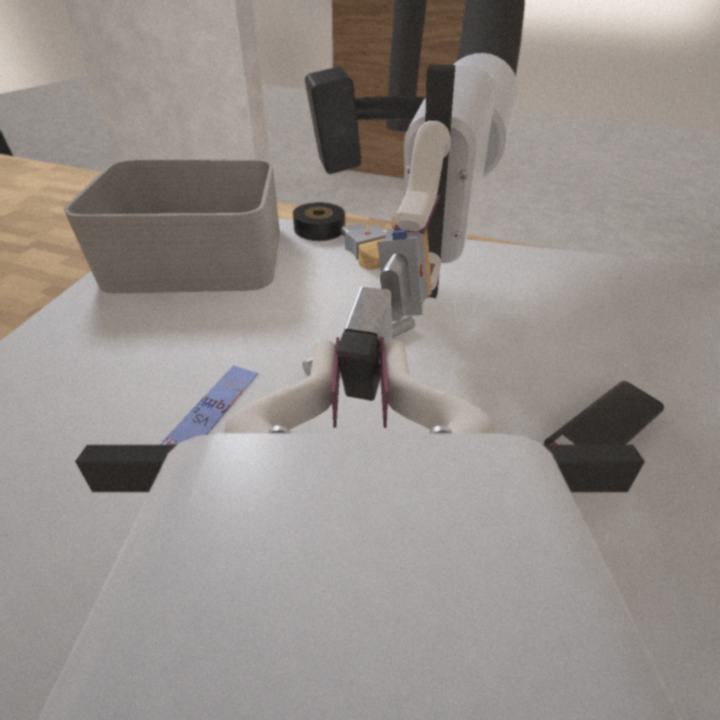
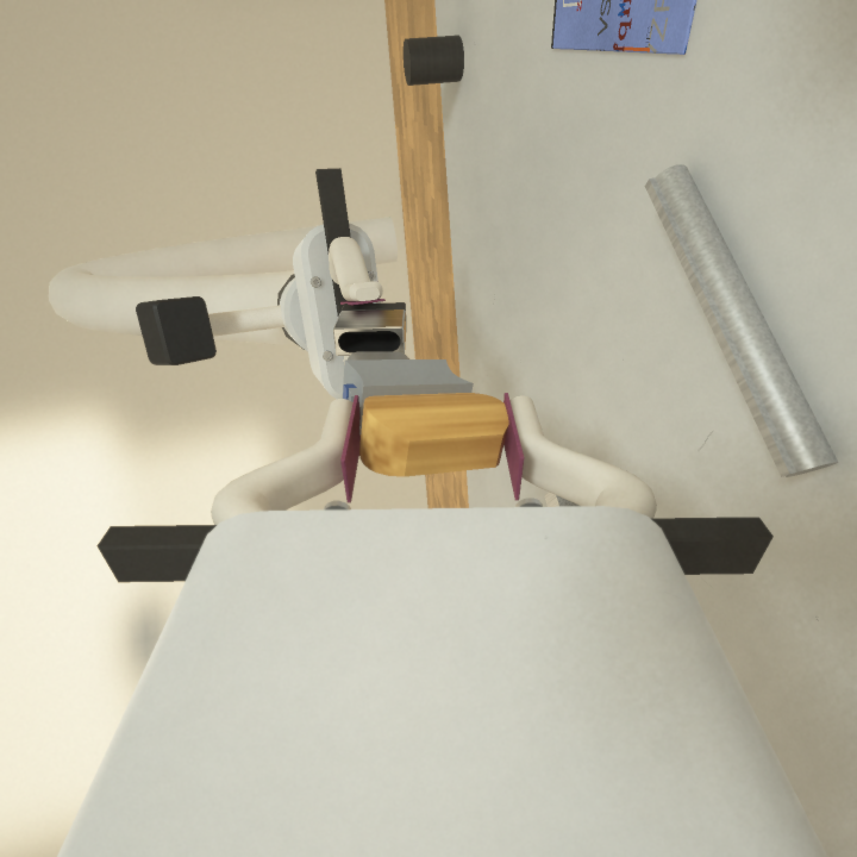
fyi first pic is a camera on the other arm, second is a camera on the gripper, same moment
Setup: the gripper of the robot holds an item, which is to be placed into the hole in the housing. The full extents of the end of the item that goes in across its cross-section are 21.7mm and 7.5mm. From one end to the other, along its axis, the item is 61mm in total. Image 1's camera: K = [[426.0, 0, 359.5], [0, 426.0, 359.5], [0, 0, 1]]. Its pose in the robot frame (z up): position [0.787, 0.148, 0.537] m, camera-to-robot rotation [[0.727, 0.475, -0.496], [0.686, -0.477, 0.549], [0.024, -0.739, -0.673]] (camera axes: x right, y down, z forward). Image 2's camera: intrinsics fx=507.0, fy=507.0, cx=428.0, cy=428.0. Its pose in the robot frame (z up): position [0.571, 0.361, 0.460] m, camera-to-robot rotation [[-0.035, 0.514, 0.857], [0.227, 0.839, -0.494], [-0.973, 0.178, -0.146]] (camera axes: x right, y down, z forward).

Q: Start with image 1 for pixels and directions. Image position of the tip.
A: x=391, y=296
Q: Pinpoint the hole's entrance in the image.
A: x=377, y=313
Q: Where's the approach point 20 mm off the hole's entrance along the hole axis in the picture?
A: x=389, y=275
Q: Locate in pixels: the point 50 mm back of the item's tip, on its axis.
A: x=412, y=255
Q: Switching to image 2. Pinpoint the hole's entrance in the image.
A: x=369, y=341
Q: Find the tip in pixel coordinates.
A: x=377, y=362
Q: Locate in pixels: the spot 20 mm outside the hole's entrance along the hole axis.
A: x=363, y=365
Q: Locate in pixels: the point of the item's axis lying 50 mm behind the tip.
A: x=436, y=432
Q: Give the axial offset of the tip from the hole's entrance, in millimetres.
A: 12 mm
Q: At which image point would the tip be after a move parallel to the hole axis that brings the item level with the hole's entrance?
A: x=379, y=347
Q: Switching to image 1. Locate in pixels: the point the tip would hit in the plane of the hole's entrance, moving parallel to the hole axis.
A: x=384, y=320
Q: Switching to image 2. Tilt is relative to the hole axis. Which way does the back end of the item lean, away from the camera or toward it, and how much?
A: Toward the camera, 7 degrees.
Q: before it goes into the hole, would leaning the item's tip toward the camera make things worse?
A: no
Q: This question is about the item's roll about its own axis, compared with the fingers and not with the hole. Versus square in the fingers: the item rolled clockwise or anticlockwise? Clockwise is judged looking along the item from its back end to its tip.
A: Clockwise
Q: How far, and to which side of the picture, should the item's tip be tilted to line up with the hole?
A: 21° to the right
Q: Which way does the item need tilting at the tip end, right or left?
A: Right
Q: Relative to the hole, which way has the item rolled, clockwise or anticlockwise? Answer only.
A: Clockwise
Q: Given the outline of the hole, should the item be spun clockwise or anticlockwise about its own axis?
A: Anticlockwise
